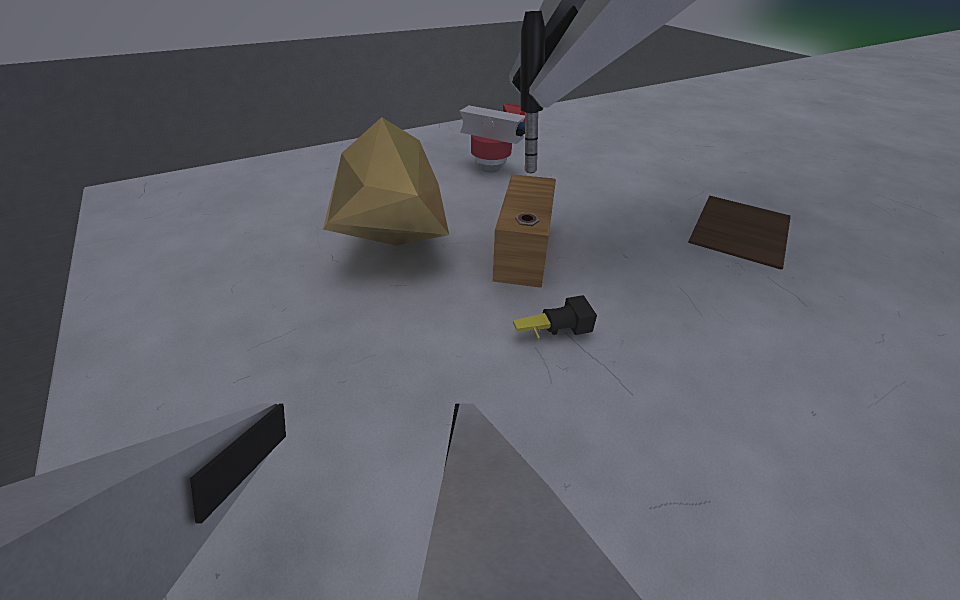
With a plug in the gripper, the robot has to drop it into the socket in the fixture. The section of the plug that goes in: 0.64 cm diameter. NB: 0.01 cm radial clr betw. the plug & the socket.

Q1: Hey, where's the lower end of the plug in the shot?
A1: (530,172)

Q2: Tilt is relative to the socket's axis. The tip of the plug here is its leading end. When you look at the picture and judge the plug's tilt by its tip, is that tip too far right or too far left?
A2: The tip is too far right.

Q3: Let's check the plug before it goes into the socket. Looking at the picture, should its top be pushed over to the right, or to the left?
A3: Right

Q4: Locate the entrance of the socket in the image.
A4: (527,218)

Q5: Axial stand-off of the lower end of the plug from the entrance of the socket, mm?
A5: 27.9 mm

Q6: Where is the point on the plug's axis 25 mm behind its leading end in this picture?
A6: (531,120)

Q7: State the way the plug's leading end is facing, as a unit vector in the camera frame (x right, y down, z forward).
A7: [0.04, 0.83, 0.56]

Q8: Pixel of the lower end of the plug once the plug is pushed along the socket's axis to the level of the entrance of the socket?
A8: (526,219)

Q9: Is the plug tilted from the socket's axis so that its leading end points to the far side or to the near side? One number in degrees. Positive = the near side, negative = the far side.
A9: 7

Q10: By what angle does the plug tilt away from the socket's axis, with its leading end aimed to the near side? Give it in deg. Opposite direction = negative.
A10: 7

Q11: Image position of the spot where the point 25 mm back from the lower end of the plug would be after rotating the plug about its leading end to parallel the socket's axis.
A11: (535,122)
